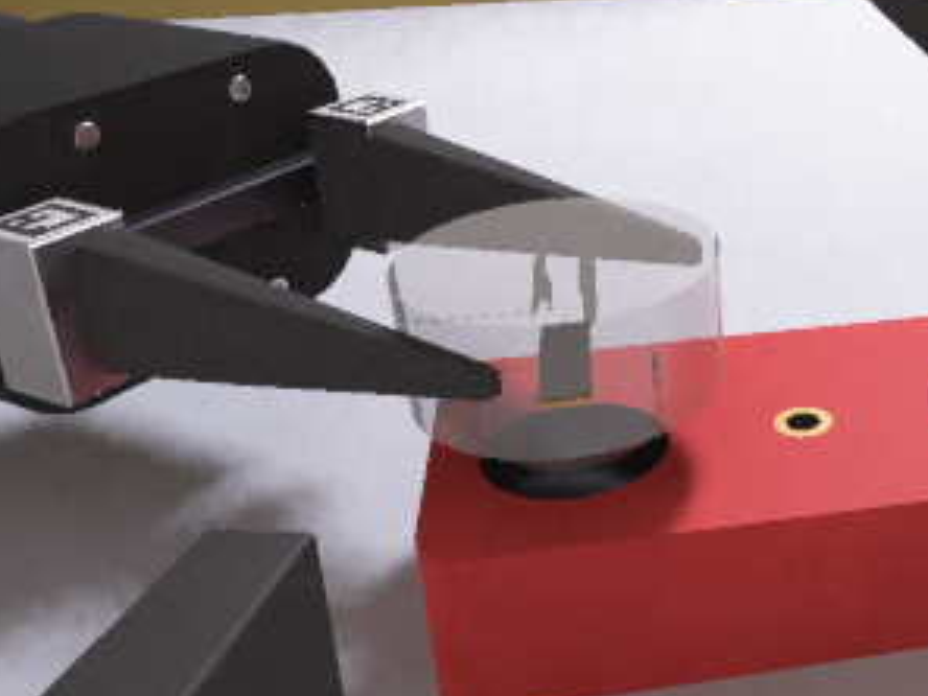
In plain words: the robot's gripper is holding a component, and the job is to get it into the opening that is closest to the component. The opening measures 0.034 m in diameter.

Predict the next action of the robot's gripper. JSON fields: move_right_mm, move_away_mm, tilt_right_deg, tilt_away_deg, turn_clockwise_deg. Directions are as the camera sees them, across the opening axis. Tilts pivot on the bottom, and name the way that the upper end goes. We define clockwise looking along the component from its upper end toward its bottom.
{"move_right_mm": -0.5, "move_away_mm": -0.6, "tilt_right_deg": 0, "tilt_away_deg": 0, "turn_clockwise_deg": 0}
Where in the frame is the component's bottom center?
(575, 426)
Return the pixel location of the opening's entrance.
(575, 448)
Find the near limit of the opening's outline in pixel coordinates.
(580, 497)
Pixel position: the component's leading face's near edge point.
(580, 467)
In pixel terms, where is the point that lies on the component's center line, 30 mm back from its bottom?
(559, 275)
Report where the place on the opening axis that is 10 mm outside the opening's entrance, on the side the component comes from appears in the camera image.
(570, 400)
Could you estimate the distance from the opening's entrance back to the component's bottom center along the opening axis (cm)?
0.42 cm
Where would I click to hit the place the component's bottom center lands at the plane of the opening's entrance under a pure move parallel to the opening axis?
(577, 446)
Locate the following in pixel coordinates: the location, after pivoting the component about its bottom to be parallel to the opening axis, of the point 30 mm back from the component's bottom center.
(560, 275)
